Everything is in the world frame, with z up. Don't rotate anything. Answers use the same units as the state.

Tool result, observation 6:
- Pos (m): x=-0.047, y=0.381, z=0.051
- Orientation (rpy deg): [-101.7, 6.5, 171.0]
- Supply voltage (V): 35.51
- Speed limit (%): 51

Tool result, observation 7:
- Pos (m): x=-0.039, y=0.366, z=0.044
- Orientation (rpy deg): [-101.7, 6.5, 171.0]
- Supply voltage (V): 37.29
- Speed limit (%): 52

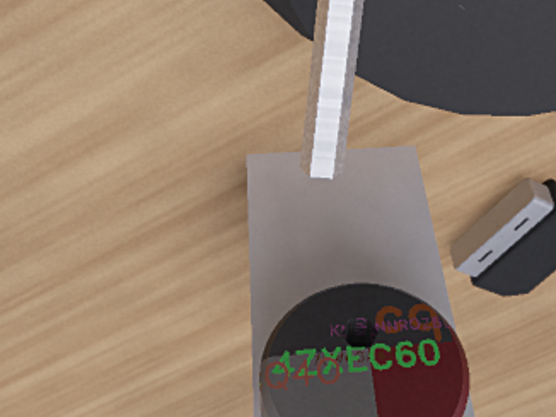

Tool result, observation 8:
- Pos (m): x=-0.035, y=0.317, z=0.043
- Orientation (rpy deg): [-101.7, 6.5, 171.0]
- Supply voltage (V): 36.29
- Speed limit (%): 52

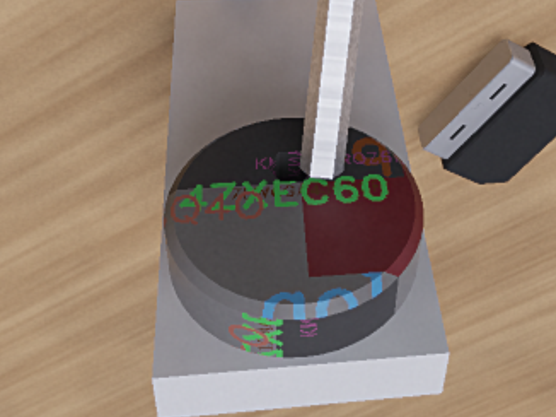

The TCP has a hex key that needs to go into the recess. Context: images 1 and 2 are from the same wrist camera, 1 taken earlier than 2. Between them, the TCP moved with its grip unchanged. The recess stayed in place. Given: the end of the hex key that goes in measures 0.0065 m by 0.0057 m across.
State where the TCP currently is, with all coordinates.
x=-0.035, y=0.317, z=0.043

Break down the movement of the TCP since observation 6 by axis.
x=0.012, y=-0.064, z=-0.008

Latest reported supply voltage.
36.29 V
